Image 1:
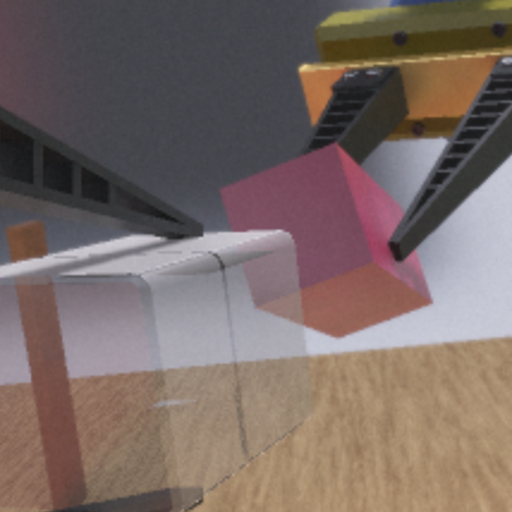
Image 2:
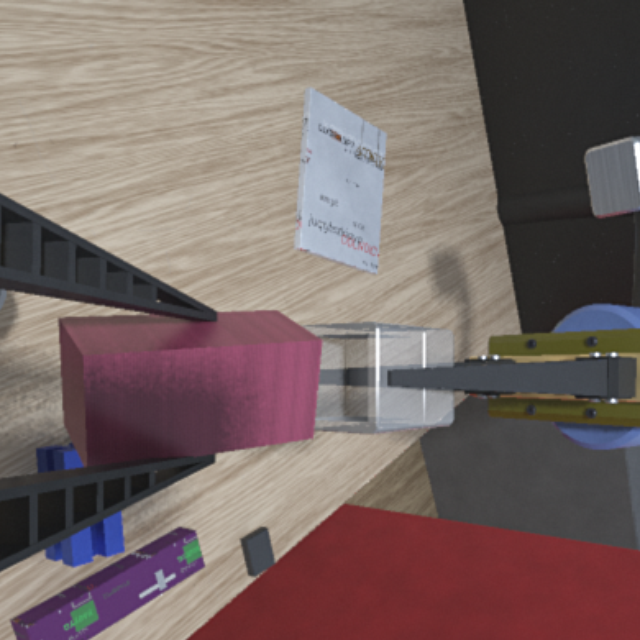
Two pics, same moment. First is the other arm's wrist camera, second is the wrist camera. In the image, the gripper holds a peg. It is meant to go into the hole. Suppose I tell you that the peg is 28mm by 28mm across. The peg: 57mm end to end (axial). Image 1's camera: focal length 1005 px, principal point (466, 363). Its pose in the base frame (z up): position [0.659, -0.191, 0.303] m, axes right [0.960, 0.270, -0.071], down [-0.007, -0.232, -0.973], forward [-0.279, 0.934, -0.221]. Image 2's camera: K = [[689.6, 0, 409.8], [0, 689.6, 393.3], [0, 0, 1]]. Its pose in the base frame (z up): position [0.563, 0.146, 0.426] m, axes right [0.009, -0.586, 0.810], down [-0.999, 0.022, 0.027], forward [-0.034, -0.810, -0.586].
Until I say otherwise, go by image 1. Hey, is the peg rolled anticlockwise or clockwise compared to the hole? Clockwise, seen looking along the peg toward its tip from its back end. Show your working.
Across its tip, its midline runs from (236, 247) to (354, 201)
Matched to the hole, that would run from (234, 227) to (357, 222)
So it's rolled about 19° clockwise
Final answer: clockwise
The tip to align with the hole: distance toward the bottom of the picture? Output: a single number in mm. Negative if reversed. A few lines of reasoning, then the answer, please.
Tip at (295, 224), hole at (217, 328)
Gap along the axis ≈ 34.5 mm
Pushed straight in, it lands at (215, 248)
Its miss has a component of 76.6 px toward the top of the picture
Scale that way ≈ 5.43 px/mm
Offset = 76.6 / 5.43 = 14.1 mm
Final answer: 14.1
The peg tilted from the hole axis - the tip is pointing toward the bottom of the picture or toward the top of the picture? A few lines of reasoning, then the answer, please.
Tip at (295, 224)
50 mm back along its center line: (362, 268)
If it were straight, that would be at (376, 201)
The difference has a component of 58.5 px toward the bottom of the picture
At about 3.84 px/mm, that's 58.5 / 3.84 = 15.2 mm
Its back end leans asin(15.2 / 50) = 18° that way, so its tip points toward the top of the picture
Final answer: up
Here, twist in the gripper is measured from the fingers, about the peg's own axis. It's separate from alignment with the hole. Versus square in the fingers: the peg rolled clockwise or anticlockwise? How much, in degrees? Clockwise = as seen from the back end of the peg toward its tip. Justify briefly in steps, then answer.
Across its tip, its midline runs from (236, 247) to (354, 201)
Square in the fingers, that would run from (234, 225) to (357, 224)
So it's rolled about 21° clockwise
Final answer: clockwise, 21°
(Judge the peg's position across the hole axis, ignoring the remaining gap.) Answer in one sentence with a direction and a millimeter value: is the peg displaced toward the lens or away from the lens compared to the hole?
It is displaced 6.0 mm toward the lens.
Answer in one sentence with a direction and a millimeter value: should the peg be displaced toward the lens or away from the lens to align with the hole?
It should be displaced 6.0 mm away from the lens.
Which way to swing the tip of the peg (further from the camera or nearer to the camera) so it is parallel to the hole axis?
further
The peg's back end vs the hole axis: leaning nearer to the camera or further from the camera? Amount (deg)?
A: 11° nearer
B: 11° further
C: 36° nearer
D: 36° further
B
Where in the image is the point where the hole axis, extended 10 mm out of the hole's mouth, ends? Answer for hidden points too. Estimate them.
(242, 317)
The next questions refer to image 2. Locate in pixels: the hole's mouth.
(334, 377)
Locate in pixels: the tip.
(294, 372)
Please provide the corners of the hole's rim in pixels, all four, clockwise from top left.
(303, 335), (368, 333), (368, 422), (303, 419)
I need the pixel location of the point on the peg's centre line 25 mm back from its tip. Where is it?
(206, 380)
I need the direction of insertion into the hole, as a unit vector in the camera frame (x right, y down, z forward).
[0.57, -0.02, 0.82]
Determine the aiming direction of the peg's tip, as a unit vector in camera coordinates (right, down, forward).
[0.82, -0.10, 0.57]
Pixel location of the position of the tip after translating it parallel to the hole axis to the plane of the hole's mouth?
(370, 372)
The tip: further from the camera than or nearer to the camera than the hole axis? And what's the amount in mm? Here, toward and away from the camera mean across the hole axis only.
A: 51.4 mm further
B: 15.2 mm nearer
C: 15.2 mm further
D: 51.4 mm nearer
B
